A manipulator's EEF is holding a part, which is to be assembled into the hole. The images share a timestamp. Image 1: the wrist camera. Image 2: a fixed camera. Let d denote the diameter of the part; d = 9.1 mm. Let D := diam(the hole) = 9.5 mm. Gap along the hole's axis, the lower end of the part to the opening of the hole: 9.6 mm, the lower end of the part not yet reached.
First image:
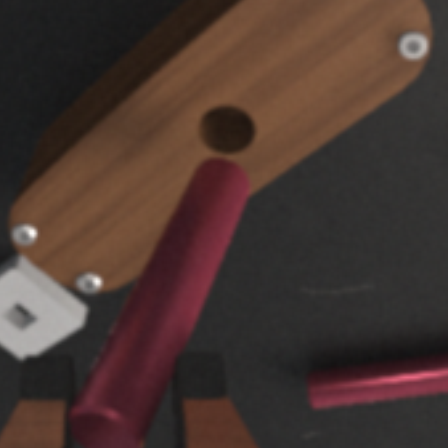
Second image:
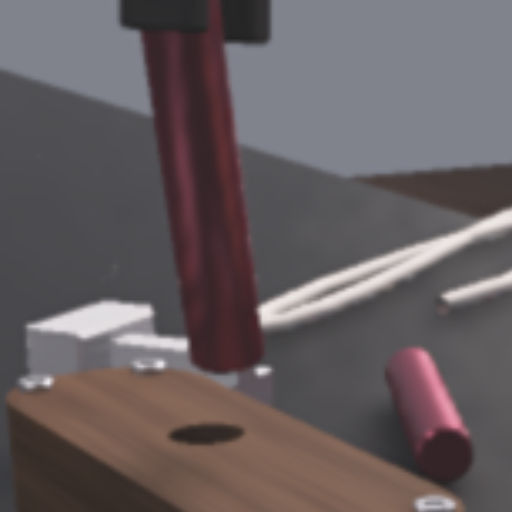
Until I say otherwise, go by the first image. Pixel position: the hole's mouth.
(226, 130)
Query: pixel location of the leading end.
(222, 180)
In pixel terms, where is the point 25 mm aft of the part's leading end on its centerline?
(174, 281)
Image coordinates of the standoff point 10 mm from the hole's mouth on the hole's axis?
(224, 164)
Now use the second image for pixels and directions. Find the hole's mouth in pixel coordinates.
(206, 433)
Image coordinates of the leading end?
(228, 359)
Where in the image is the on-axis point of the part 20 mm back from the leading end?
(206, 204)
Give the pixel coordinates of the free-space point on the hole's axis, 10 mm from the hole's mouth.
(202, 355)
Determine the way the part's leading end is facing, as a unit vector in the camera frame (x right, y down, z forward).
[0.04, 0.87, 0.49]
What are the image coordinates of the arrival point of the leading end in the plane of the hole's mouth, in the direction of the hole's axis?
(232, 435)
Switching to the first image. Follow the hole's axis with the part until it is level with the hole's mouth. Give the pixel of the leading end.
(225, 147)
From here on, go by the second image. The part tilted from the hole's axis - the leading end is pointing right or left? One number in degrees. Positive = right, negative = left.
5
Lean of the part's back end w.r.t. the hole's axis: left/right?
left
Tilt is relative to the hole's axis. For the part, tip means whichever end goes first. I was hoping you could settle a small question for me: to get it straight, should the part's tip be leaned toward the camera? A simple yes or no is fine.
Yes
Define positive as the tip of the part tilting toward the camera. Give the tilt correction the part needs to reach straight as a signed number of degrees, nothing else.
11
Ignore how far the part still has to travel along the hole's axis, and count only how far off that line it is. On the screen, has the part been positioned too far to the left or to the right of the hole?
It has been positioned too far to the right.
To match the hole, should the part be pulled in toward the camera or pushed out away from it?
Pushed out
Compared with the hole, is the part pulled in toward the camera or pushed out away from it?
Pulled in
